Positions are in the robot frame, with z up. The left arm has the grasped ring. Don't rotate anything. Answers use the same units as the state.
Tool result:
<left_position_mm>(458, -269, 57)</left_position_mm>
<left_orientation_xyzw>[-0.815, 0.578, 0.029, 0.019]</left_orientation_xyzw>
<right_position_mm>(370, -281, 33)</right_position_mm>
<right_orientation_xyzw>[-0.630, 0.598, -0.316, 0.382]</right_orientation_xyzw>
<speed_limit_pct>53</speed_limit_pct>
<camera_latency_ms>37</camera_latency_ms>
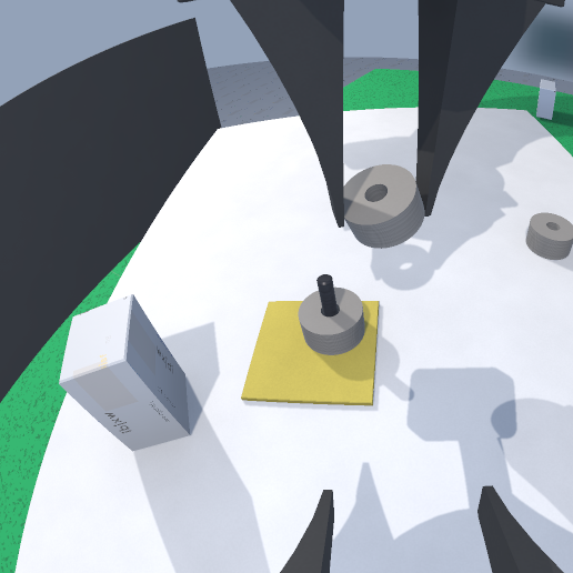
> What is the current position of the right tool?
(370, -281, 33)
